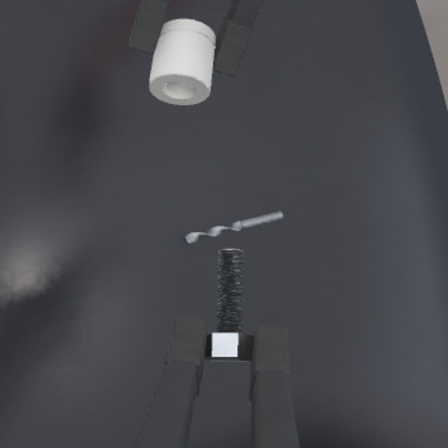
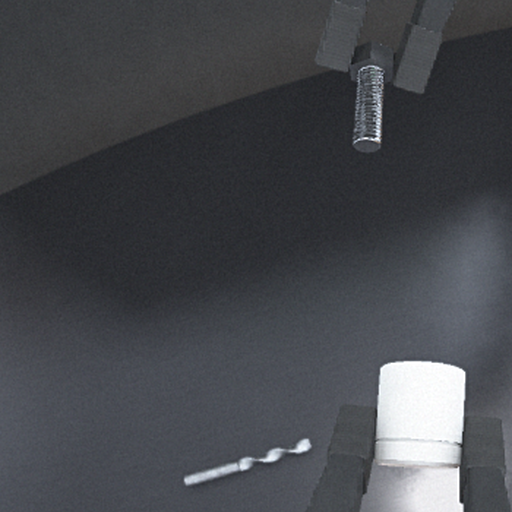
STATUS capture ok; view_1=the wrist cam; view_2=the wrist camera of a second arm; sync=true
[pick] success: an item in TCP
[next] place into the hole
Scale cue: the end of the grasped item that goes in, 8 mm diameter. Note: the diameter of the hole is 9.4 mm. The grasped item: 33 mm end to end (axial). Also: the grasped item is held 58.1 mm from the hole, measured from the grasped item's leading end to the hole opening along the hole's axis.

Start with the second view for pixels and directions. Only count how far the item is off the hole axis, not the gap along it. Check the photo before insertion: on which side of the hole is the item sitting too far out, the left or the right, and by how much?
The left, 19.3 mm
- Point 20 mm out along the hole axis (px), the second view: (426, 297)
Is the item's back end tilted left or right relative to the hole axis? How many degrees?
1.9° left
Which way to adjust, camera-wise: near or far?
Far.
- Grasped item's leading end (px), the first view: (231, 251)
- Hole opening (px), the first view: (179, 90)
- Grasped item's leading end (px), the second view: (366, 146)
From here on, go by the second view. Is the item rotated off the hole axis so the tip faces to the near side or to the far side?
Far side
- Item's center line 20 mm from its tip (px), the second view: (370, 87)
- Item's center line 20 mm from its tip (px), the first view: (229, 317)
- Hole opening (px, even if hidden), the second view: (422, 370)
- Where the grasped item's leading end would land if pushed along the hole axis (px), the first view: (242, 84)
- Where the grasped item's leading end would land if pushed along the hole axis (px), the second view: (345, 353)
